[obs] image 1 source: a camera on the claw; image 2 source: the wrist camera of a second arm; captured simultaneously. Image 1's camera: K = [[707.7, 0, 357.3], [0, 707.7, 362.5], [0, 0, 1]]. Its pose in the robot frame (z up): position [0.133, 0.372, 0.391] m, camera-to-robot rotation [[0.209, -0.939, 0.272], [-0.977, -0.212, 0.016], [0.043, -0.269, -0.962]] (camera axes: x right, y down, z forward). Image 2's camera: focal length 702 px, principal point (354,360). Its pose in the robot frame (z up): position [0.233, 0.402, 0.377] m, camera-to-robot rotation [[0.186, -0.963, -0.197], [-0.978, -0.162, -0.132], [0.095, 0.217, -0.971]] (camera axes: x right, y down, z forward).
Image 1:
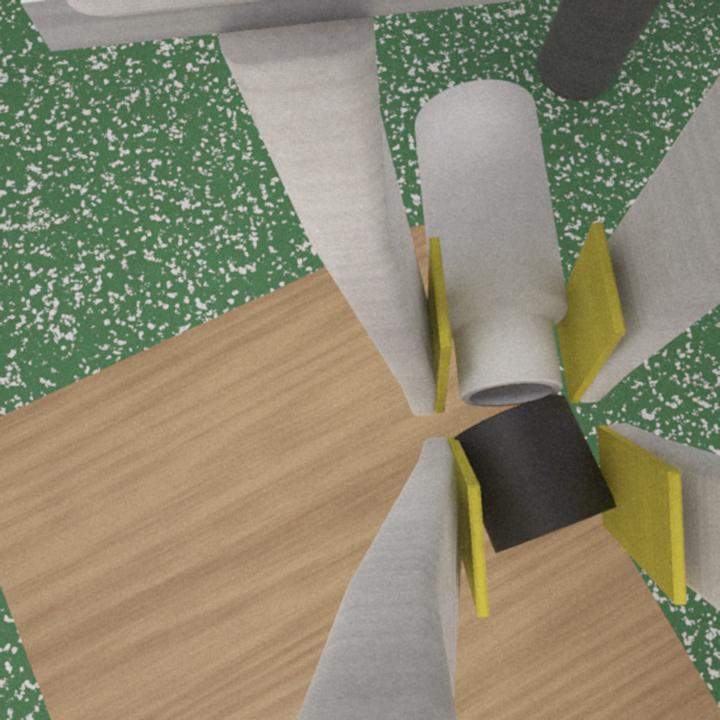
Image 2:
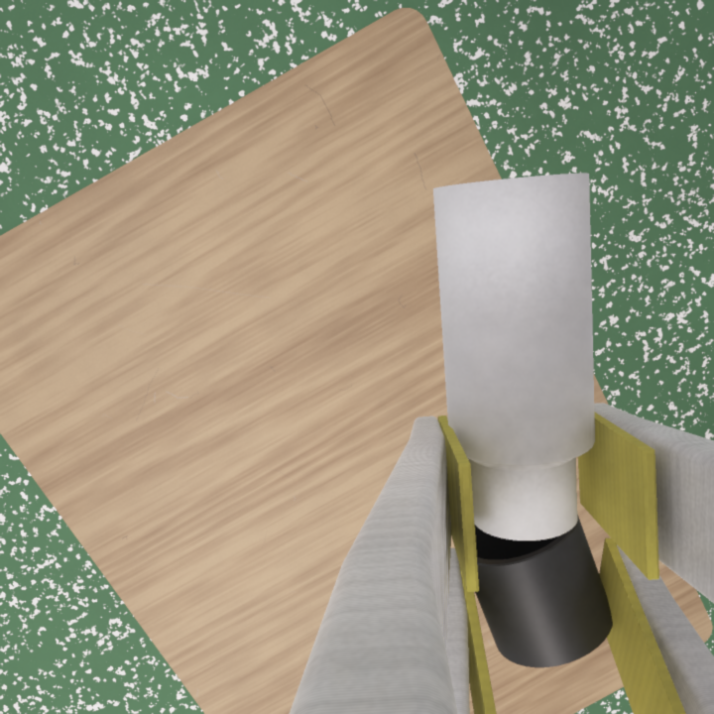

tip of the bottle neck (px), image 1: (510,394)
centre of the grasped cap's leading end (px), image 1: (506,420)
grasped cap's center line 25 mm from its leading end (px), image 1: (554,526)
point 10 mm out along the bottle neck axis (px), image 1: (516,439)
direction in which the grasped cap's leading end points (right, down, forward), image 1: [-0.35, -0.89, 0.30]
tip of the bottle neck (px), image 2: (523,518)
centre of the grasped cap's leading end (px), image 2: (516,529)
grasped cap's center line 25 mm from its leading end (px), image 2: (551,622)
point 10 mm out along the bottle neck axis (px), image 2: (525,560)
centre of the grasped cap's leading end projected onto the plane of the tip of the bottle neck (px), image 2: (515,509)
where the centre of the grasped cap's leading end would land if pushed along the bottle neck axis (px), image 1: (504,400)
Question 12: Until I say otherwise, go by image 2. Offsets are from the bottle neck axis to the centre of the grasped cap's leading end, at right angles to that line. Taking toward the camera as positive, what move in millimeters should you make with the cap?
4.6 mm
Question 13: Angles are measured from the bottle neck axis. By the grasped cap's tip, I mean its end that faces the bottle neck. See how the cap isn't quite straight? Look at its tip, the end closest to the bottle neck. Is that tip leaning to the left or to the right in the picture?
Left
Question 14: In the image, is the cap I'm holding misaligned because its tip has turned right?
No
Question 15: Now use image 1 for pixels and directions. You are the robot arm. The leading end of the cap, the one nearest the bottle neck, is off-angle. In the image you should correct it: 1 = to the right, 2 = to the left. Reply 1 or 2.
1
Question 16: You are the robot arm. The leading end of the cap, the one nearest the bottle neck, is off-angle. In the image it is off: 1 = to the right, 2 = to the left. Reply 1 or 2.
2
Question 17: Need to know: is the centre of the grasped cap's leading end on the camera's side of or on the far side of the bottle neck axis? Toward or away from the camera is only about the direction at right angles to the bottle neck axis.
far side
